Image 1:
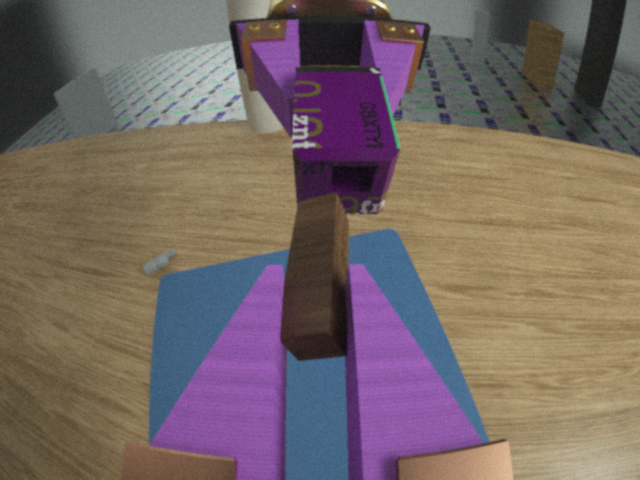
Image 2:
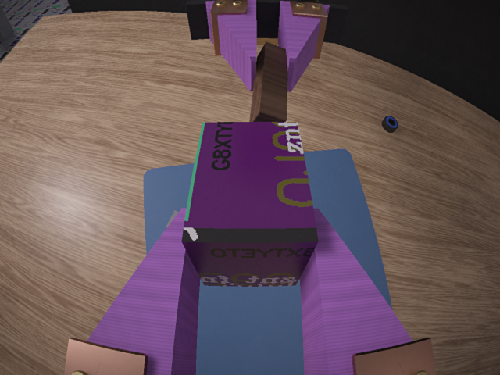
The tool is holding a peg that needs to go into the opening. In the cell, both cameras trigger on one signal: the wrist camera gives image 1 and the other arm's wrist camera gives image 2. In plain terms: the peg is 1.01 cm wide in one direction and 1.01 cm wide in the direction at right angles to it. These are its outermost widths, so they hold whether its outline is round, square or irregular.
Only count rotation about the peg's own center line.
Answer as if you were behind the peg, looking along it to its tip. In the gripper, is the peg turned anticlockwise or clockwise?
Anticlockwise
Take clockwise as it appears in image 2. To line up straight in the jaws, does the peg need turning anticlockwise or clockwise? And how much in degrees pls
21° anticlockwise
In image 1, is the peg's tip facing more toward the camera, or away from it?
Away
